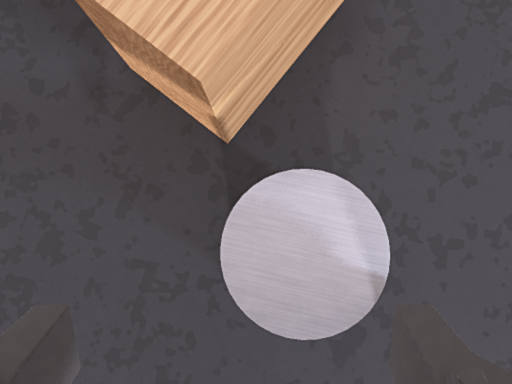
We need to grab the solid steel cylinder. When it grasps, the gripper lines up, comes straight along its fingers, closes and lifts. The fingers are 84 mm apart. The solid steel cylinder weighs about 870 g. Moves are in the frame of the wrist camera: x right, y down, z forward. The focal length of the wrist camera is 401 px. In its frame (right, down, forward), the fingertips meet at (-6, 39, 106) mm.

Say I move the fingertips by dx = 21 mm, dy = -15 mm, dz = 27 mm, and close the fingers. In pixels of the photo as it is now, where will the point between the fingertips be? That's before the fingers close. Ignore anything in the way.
(301, 264)

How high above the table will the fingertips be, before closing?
43 mm

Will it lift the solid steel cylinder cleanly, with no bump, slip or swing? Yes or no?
Yes
